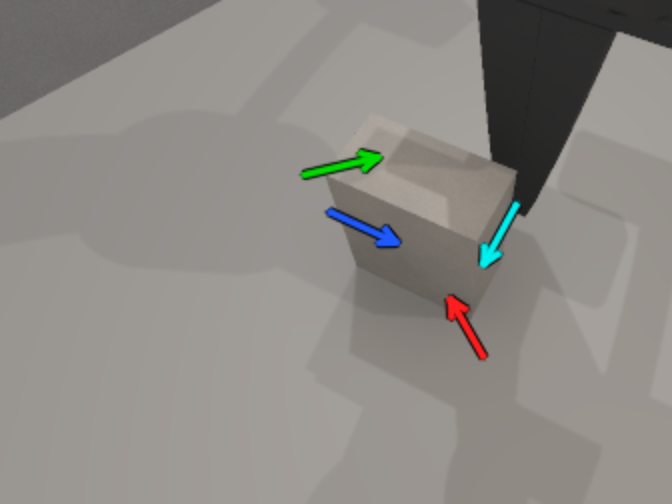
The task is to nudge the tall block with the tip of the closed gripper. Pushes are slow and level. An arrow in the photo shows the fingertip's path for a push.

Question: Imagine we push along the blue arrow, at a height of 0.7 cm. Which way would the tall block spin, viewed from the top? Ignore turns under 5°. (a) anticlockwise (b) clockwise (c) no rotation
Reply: c
